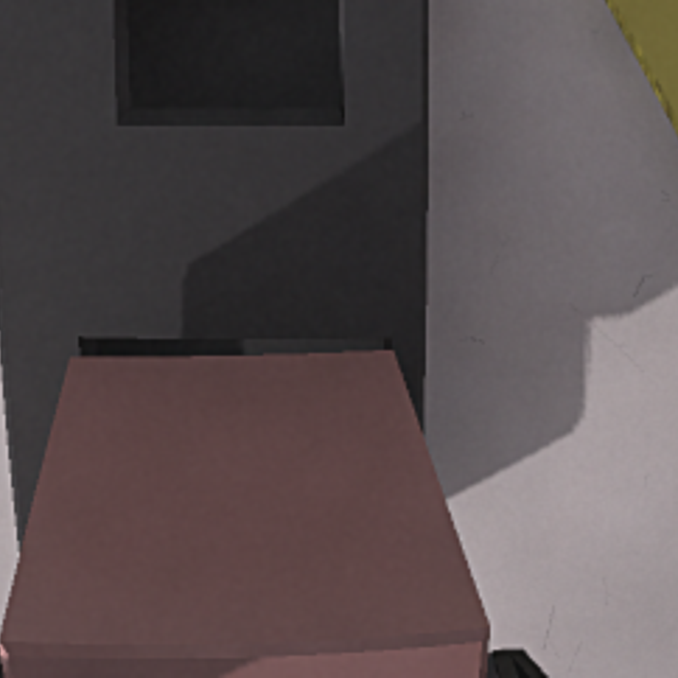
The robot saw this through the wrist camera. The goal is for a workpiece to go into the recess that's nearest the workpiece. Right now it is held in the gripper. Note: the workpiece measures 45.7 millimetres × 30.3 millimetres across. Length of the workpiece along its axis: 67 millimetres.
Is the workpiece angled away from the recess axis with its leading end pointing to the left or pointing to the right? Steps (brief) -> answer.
Leading end at [234, 444]
50 mm back along its center line: [244, 658]
If it were straight, that would be at [216, 639]
The difference has a component of 29.6 px to the right
At about 9.25 px/mm, that's 29.6 / 9.25 = 3.2 mm
Its rear end leans asin(3.2 / 50) = 4° that way, so its leading end points to the left
Answer: Left
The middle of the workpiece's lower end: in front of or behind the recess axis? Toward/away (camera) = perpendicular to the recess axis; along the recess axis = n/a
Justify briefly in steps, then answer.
Leading end at [234, 444], recess at [236, 432]
Gap along the axis ≈ 6.9 mm
Pushed straight in, it lands at [236, 424]
Its miss has a component of 8.1 px toward the viewer
Scale that way ≈ 5.77 px/mm
Offset = 8.1 / 5.77 = 1.4 mm
Answer: In front
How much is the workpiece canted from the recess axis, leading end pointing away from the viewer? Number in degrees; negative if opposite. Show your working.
If it were straight, the workpiece would be seen about 27° from end-on
It's seen about 30° from end-on
Its rear end leans 30 - 27 = 3° away from the viewer, so its leading end points toward the viewer
Answer: -3
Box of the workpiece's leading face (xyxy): [78, 353, 385, 523]
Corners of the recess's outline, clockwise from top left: [78, 336], [392, 337], [389, 516], [91, 515]
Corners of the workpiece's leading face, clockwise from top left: [78, 359], [385, 353], [381, 516], [91, 523]
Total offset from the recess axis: 1.4 mm
